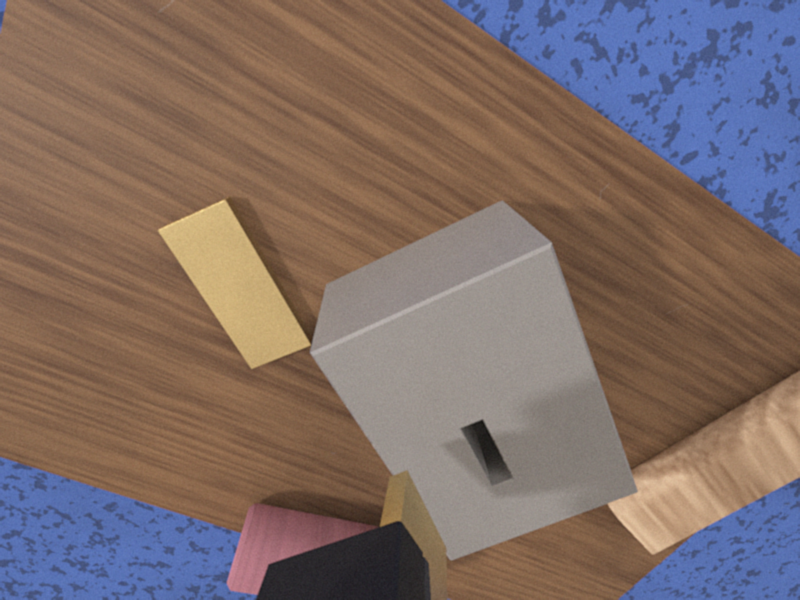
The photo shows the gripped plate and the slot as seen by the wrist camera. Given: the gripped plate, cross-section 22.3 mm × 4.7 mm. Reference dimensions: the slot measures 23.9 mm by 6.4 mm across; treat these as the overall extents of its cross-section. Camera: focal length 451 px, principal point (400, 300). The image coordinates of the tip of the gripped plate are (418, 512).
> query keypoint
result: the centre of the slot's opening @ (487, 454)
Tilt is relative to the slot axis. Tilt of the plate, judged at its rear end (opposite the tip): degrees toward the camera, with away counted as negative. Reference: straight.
17°
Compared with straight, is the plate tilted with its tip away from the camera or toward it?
It's tilted with its tip away from the camera.
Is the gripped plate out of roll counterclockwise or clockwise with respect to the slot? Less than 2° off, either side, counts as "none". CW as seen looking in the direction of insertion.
none
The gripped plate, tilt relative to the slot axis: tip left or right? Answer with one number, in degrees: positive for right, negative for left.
5
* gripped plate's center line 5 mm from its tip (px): (417, 525)
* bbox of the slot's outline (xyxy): [460, 419, 513, 486]
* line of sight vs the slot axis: 46°
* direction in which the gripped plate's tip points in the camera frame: [0.09, -0.16, 0.98]
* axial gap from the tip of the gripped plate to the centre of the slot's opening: 15.3 mm
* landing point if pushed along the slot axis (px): (413, 464)
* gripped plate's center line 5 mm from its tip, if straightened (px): (420, 530)
